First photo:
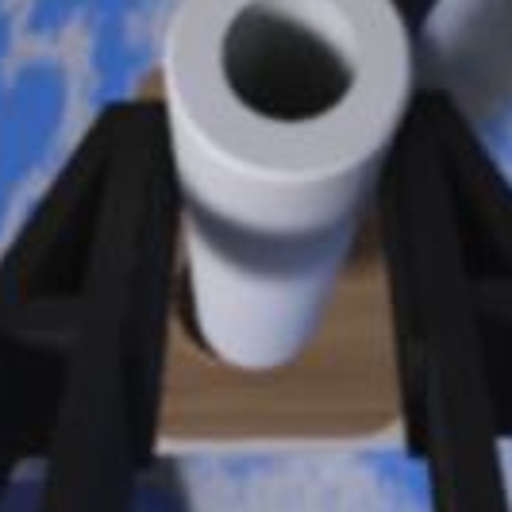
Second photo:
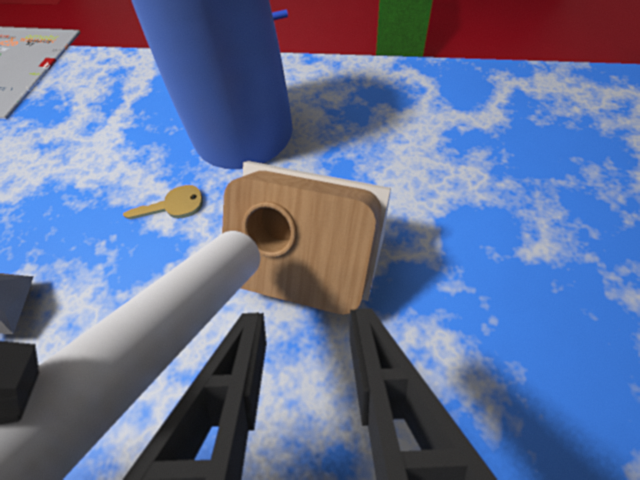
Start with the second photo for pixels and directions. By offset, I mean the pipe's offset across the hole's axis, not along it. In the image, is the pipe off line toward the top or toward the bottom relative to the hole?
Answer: Toward the bottom

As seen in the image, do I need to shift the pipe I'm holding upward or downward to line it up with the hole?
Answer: upward

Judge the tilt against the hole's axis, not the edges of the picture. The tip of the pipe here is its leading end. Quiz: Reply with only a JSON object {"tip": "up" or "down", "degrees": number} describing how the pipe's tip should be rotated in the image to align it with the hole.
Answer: {"tip": "down", "degrees": 3}

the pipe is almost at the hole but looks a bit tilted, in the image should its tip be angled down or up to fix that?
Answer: its tip should be angled down.

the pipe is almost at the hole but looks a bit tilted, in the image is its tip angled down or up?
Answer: its tip is angled up.

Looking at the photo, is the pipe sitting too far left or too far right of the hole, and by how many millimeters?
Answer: Too far left, 5 mm
